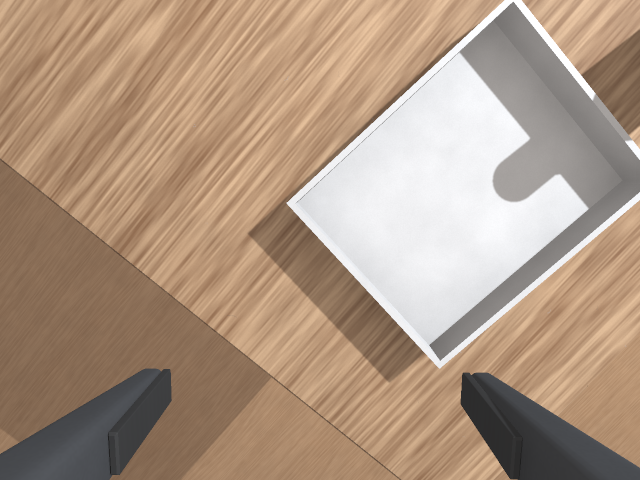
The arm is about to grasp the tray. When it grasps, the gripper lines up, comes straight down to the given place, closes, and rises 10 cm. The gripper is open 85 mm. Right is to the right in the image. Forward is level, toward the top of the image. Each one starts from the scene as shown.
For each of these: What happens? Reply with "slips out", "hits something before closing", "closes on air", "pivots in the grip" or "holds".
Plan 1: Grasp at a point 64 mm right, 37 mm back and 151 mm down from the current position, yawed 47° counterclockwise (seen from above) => holds
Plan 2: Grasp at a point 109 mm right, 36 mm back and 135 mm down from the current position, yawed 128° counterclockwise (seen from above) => closes on air
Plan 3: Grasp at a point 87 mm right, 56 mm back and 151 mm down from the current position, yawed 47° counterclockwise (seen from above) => hits something before closing
